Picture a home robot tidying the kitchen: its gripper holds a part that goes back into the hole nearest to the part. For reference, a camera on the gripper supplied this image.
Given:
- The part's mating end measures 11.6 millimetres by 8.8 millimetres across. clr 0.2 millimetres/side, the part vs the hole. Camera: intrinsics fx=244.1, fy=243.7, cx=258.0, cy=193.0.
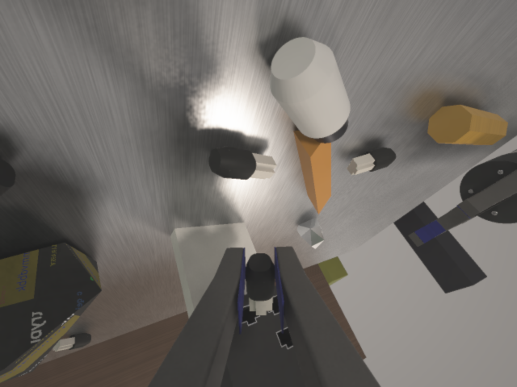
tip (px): [260, 305]
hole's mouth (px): [248, 312]
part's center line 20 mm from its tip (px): [260, 281]
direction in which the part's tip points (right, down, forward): [0.02, 0.82, 0.57]
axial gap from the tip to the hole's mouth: 14 mm
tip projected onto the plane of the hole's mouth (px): [248, 312]
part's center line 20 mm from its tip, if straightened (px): [282, 292]

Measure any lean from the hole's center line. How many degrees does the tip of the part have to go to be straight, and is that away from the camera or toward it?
20°, toward the camera

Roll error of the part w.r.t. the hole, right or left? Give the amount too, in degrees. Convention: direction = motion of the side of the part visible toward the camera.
28 deg left

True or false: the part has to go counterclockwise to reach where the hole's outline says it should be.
True.

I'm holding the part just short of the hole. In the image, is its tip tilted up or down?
Down
